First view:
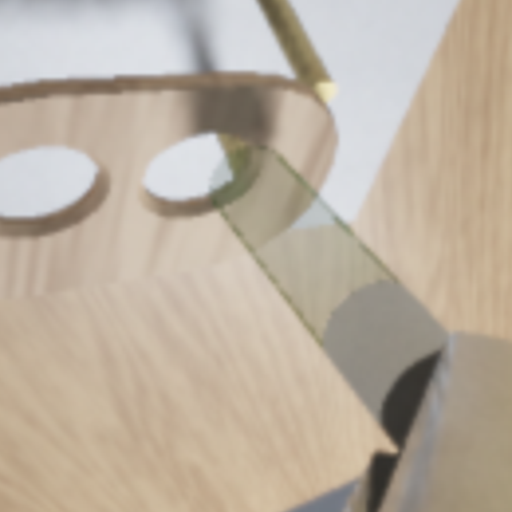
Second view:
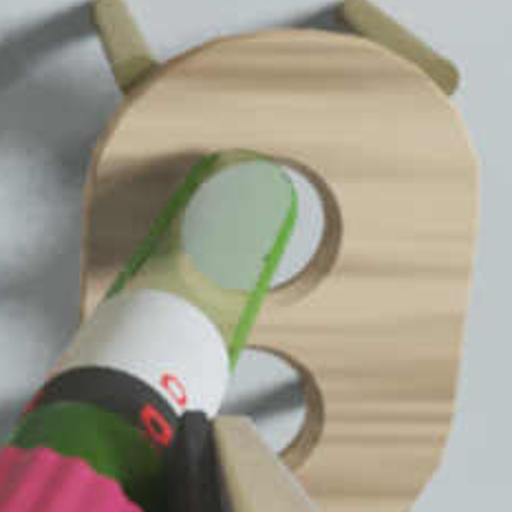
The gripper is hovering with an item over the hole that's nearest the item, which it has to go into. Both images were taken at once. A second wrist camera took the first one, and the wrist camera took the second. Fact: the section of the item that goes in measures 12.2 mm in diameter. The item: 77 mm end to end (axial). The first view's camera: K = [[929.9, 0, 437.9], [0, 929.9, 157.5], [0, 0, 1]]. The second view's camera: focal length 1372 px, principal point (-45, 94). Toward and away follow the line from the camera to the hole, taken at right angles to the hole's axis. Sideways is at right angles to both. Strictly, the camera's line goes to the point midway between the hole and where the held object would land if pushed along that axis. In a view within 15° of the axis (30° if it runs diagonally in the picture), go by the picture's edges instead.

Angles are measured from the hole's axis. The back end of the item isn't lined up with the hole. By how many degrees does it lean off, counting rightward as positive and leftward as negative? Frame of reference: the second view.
-19°

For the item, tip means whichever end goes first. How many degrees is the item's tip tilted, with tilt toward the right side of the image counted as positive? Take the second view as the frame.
19°

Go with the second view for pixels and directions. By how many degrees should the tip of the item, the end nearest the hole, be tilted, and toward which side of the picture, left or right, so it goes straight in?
19° to the left

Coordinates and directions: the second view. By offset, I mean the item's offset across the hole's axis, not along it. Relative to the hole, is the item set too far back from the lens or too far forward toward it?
Too far forward toward the lens, 6.0 mm.
